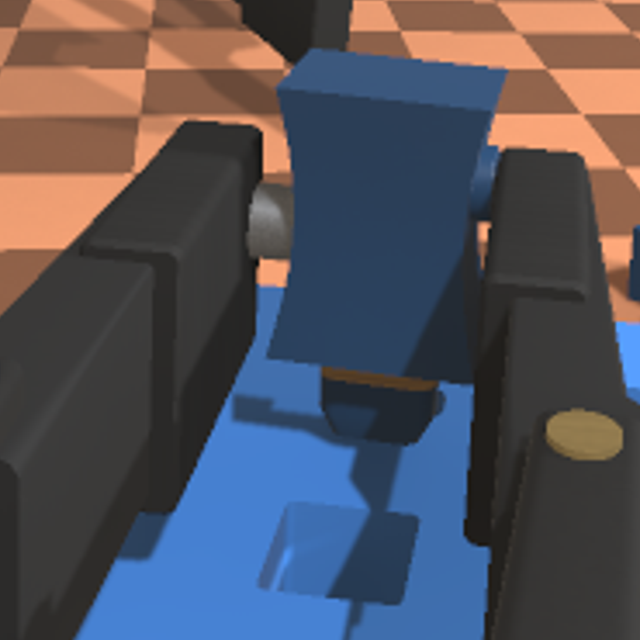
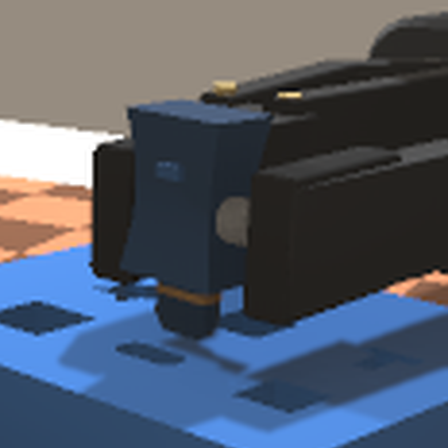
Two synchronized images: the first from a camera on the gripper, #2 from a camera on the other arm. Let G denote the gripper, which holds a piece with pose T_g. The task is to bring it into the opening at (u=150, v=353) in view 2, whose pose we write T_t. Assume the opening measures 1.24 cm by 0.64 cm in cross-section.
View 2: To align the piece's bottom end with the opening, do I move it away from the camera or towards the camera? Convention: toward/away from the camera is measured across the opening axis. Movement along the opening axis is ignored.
towards

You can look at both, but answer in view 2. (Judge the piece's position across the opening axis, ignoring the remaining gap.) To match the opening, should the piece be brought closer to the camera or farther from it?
Closer

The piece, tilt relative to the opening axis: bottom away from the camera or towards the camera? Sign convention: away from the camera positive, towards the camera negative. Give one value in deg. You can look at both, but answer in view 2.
0

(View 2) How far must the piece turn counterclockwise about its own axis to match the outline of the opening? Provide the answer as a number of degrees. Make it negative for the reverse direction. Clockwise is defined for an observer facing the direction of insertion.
3

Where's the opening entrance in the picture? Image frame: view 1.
(386, 397)

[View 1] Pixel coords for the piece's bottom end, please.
(377, 429)

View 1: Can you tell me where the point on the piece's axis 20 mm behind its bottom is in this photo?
(387, 239)

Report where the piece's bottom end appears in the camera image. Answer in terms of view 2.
(186, 331)

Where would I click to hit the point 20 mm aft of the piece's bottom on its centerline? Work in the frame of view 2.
(193, 212)

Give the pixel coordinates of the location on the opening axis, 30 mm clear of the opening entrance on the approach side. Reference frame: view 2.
(160, 169)

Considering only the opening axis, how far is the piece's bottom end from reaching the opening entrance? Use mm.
2 mm

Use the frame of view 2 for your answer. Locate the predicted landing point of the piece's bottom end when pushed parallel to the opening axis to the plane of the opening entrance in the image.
(185, 342)

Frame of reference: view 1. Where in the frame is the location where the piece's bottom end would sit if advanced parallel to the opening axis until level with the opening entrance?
(376, 446)
